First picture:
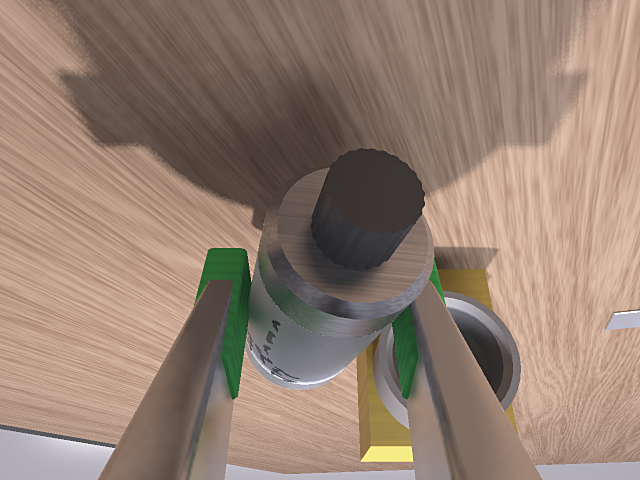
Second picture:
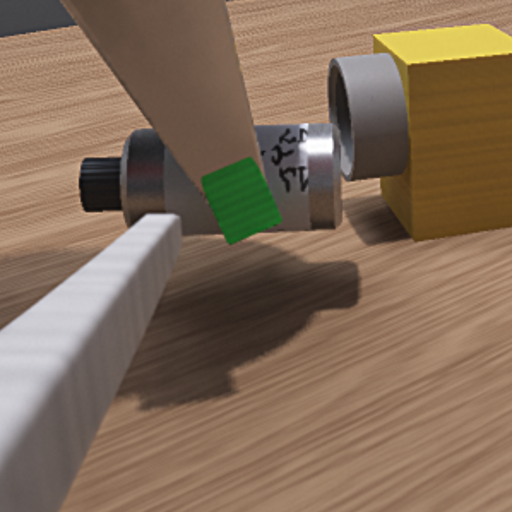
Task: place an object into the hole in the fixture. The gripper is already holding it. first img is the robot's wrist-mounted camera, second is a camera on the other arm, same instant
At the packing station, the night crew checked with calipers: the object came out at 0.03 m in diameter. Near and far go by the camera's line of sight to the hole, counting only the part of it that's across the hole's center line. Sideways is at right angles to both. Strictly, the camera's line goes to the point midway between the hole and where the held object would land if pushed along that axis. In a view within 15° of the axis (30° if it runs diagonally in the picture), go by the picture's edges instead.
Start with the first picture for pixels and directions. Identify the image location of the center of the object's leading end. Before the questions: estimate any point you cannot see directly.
x=298, y=334

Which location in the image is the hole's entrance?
x=449, y=354

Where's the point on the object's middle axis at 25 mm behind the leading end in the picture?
x=316, y=301

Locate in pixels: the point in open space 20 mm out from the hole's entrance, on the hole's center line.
x=468, y=330

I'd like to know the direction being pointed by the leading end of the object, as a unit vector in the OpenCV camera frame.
[-0.20, 0.48, 0.86]

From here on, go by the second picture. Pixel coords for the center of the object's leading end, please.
x=341, y=176

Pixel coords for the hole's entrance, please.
x=340, y=120

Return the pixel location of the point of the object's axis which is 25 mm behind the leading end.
x=251, y=179

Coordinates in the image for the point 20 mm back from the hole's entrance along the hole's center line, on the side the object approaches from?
x=277, y=127

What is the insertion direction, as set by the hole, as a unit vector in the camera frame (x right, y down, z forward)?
[0.95, -0.12, 0.28]

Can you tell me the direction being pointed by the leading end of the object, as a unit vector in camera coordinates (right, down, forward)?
[1.00, -0.03, 0.09]

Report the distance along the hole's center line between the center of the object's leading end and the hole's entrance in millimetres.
8.9 mm

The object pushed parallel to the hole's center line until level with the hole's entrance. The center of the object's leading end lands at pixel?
x=372, y=171

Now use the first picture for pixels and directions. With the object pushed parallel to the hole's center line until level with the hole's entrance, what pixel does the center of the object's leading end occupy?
x=299, y=345

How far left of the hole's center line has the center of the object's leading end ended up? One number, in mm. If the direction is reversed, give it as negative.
+41.1

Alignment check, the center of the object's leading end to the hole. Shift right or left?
right

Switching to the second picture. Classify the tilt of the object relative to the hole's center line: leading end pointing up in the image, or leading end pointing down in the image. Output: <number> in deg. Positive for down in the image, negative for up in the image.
+5

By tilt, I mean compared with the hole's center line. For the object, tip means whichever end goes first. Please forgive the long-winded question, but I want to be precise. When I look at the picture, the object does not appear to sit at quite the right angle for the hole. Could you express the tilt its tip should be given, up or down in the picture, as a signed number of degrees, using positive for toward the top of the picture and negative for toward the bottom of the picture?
+5°
